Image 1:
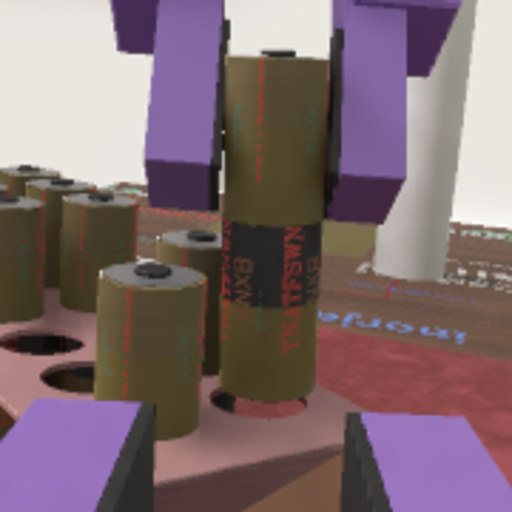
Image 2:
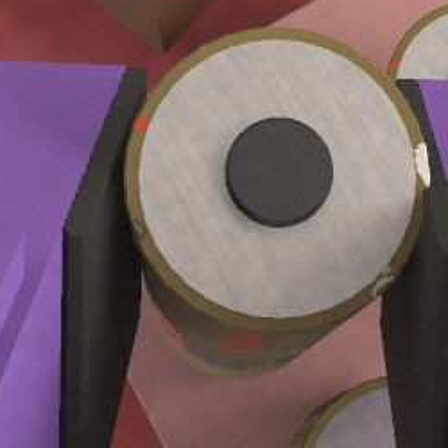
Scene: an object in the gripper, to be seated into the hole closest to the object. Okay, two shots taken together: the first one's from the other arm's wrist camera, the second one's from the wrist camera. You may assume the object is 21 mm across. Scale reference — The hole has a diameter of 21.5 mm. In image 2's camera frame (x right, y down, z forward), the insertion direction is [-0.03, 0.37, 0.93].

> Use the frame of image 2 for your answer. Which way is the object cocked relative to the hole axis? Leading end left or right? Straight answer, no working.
left

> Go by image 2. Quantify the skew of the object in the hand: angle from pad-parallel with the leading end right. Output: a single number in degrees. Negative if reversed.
-3

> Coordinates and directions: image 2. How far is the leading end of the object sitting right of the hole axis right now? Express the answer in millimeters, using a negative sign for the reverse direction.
-1.8

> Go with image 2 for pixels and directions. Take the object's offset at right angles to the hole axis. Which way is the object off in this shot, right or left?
It's off to the left.

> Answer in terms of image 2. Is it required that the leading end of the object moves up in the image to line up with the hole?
yes

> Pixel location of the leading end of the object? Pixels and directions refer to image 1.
[267, 385]

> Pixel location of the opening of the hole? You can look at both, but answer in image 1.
[258, 399]

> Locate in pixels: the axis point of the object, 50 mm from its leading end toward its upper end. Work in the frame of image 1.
[274, 156]

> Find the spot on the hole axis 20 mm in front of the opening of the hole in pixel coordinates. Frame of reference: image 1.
[265, 311]

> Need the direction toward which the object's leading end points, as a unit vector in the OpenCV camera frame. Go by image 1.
[-0.03, 0.97, 0.25]

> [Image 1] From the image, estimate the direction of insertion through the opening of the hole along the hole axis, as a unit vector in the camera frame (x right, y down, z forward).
[-0.08, 0.96, 0.25]

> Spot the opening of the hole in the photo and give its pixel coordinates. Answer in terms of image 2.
[255, 270]

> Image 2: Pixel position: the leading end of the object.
[239, 284]

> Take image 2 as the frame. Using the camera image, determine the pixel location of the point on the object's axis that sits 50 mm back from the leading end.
[262, 218]

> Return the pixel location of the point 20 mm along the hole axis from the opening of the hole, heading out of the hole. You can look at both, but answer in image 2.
[255, 248]

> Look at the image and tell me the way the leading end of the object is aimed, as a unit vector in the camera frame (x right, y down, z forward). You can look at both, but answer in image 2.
[-0.08, 0.37, 0.93]

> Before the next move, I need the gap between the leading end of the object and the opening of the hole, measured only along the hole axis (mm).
2.7 mm

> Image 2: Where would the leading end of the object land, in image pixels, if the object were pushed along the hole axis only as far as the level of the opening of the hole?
[240, 286]

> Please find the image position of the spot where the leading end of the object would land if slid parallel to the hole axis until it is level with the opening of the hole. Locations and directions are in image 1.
[266, 397]

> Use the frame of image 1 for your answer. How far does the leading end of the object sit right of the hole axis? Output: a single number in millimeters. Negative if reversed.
1.6

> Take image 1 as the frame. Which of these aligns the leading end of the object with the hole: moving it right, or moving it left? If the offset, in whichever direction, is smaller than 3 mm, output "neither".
neither
